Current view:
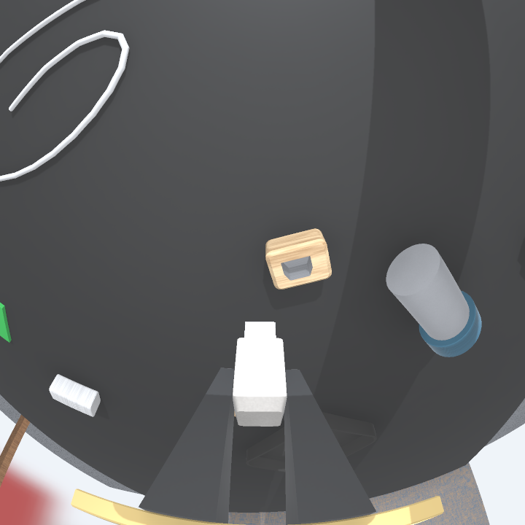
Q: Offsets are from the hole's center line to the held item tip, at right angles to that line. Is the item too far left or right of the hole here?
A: left
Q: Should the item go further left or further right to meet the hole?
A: right
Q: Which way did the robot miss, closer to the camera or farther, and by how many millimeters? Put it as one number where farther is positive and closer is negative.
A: +19.1 mm
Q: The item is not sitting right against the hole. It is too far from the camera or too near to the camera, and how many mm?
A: Too far from the camera, by 19.1 mm.
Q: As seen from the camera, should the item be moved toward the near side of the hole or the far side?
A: near
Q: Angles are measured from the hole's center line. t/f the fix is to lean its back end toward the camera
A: true
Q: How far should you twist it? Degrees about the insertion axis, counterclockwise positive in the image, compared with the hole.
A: +17
